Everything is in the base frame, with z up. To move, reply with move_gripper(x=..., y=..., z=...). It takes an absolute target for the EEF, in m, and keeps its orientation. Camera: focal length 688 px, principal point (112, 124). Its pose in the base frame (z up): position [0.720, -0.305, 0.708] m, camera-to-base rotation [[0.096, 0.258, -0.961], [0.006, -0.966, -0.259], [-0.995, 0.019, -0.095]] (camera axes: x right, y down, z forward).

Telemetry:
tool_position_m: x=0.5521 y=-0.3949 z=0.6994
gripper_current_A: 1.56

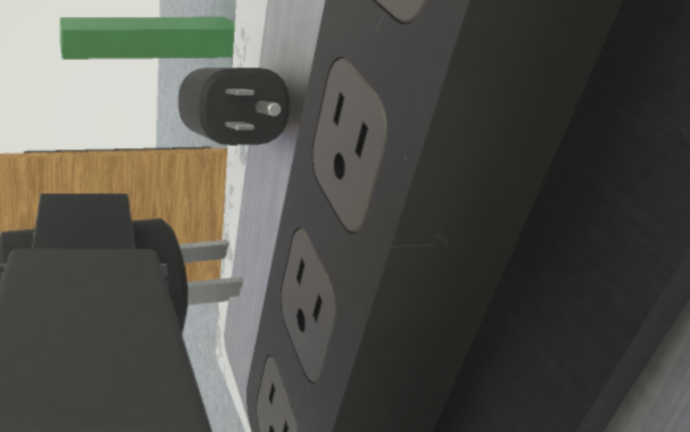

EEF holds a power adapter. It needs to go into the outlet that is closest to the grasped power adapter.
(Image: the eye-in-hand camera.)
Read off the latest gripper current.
1.56 A

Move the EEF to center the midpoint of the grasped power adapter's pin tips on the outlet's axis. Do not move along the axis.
move_gripper(x=0.5677, y=-0.3943, z=0.6994)
